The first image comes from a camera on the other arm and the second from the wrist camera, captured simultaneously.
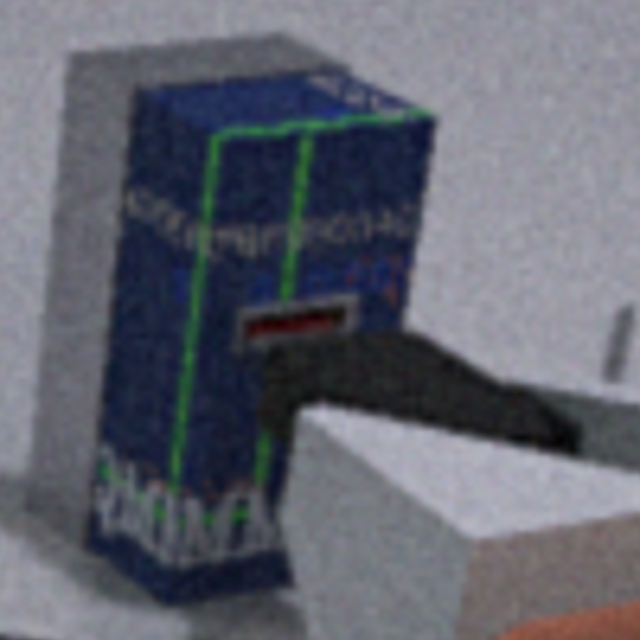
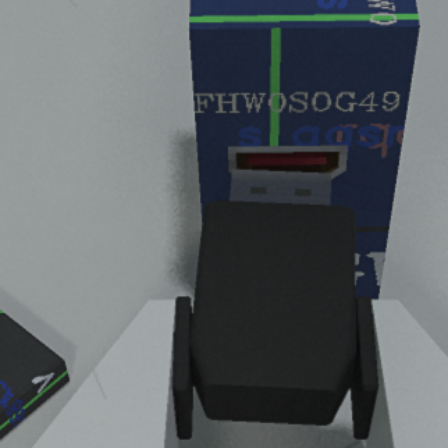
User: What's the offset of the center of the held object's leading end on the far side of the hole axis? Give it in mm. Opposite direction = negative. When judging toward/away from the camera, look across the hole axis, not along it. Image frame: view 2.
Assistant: 1
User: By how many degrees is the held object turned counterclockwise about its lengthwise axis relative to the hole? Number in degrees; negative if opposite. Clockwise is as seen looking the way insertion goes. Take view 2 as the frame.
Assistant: -1
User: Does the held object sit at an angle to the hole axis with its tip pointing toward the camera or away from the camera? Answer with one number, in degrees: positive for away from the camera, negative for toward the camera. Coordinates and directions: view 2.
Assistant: 1
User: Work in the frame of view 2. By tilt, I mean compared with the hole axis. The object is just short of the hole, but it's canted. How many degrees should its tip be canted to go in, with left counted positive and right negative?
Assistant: +3°
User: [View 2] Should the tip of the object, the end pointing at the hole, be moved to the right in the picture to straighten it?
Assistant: No
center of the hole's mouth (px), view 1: x=294, y=331
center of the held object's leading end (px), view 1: x=294, y=349
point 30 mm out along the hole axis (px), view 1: x=451, y=427
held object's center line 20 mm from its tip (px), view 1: x=388, y=412
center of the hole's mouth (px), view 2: x=287, y=165
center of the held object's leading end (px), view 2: x=281, y=181
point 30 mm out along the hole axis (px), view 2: x=293, y=332
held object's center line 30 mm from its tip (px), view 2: x=272, y=348
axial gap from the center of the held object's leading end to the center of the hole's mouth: 2 mm
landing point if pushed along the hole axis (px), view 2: x=280, y=172
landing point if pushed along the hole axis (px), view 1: x=285, y=344
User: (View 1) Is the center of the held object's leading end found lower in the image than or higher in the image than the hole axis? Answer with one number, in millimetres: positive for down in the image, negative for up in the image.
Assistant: 2
